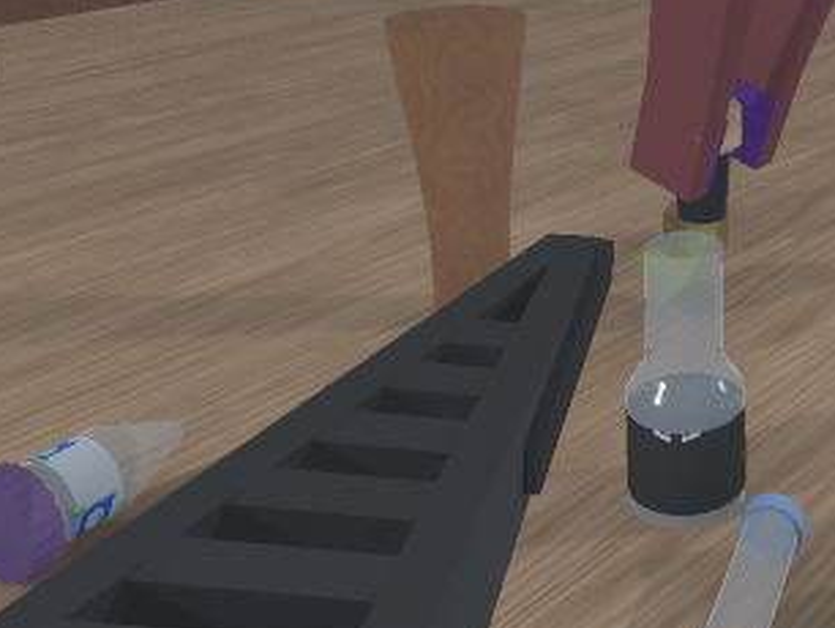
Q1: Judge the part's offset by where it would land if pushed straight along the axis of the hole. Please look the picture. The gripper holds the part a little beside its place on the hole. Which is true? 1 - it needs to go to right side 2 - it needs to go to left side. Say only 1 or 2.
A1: 2
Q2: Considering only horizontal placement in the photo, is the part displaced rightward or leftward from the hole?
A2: It's displaced rightward.
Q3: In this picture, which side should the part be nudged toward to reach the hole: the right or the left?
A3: It should be nudged toward the left.
